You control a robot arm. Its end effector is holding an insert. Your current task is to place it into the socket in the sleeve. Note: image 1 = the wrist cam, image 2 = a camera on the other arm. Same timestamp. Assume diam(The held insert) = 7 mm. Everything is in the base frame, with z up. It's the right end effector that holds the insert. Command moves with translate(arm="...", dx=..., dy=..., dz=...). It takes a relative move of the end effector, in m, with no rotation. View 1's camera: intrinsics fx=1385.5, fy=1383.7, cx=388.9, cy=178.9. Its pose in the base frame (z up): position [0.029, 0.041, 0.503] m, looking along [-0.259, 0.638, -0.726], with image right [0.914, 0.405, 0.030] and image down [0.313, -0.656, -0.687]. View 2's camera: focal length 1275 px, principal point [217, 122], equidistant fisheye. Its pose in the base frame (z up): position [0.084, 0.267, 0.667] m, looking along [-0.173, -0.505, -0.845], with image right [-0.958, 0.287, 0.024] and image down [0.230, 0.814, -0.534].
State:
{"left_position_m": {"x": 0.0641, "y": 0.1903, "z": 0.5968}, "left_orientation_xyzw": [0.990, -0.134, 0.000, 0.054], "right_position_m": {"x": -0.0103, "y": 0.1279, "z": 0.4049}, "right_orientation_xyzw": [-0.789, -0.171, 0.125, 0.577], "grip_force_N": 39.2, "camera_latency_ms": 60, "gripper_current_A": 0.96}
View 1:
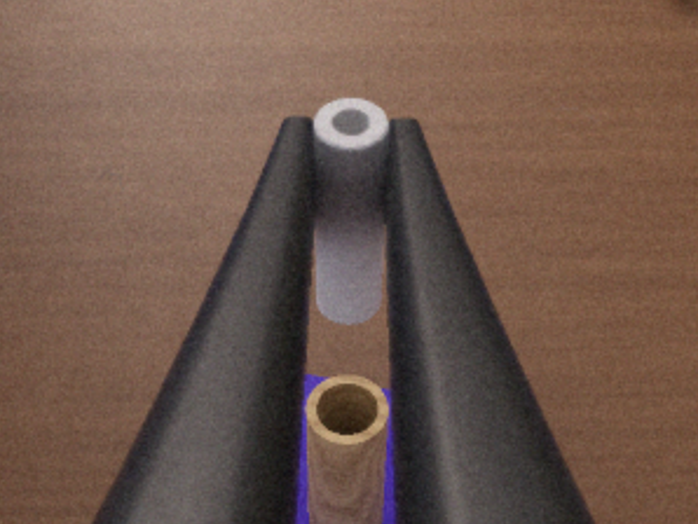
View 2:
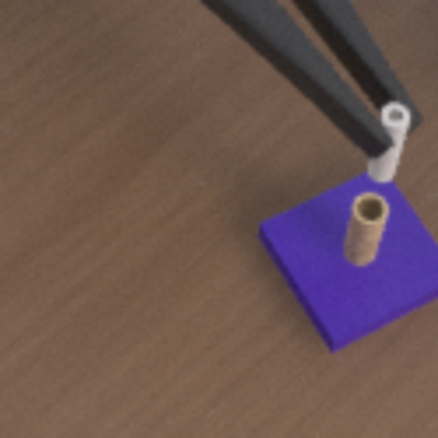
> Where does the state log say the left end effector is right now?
{"x": 0.0641, "y": 0.1903, "z": 0.5968}

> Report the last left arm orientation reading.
[0.990, -0.134, 0.000, 0.054]

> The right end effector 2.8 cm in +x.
translate(arm="right", dx=0.0280, dy=0.0000, dz=0.0000)
